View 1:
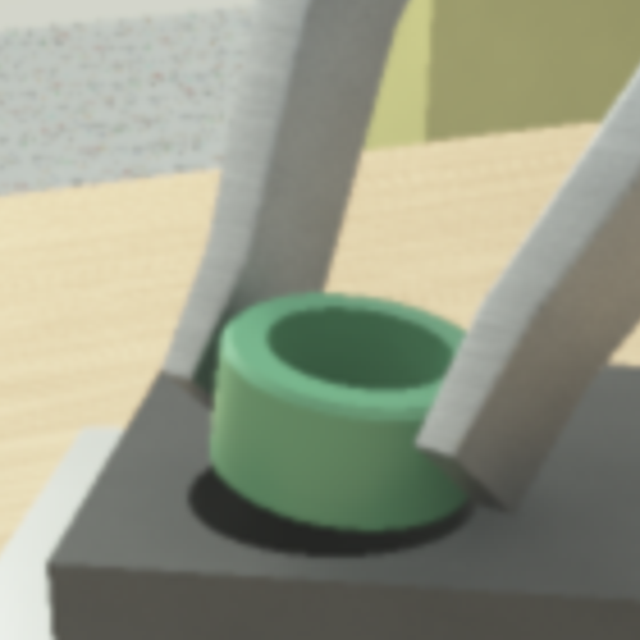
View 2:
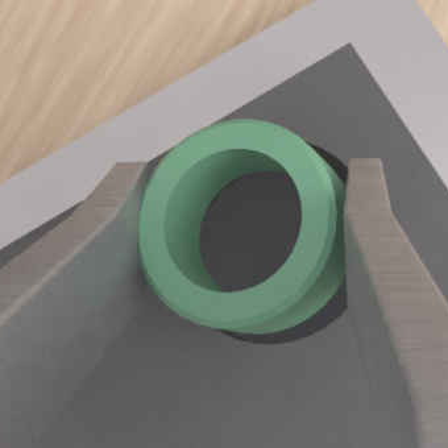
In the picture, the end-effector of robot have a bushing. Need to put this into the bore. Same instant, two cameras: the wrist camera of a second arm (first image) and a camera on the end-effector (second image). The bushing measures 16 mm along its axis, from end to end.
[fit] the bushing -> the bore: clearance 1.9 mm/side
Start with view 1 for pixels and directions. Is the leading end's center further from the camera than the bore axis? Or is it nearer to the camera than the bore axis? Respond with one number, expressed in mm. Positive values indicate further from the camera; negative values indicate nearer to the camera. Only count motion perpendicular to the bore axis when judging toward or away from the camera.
0
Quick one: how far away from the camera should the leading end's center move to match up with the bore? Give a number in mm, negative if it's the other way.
0
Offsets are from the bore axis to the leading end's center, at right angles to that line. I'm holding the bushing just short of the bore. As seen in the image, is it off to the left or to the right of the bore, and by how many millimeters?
To the right, 1 mm
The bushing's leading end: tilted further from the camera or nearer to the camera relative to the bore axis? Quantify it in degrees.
further, 6°
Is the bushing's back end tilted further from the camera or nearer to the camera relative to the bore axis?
nearer
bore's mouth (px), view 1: (331, 494)
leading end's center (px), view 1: (341, 460)
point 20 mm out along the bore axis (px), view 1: (335, 350)
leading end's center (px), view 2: (261, 234)
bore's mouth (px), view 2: (272, 237)
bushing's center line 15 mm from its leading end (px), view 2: (234, 219)
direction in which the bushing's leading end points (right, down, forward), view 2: [0.19, 0.31, 0.93]
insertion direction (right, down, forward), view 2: [0.04, 0.32, 0.95]
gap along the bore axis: 5 mm
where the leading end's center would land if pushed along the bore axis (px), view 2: (265, 239)
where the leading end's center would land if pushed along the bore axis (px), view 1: (340, 496)
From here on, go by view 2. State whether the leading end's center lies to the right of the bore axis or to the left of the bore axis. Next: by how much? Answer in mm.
left, 1 mm
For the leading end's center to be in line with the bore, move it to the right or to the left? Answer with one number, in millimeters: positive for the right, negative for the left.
1
